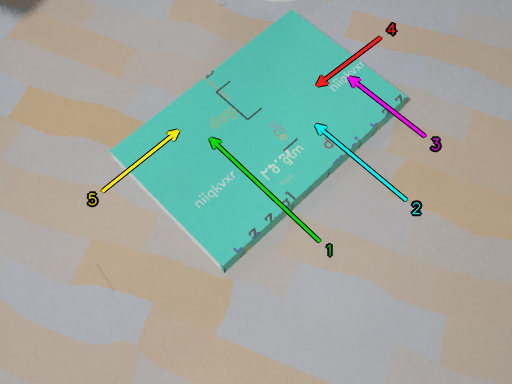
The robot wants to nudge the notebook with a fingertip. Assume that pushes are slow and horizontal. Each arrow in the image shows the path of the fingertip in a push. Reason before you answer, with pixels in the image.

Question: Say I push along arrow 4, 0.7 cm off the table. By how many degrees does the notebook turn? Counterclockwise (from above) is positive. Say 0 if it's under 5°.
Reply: Center of mass: (261, 128)
Path: (380, 38) to (318, 84)
The line of the push goes through the center of mass.
That leaves almost no lever to turn it.
Answer: 0
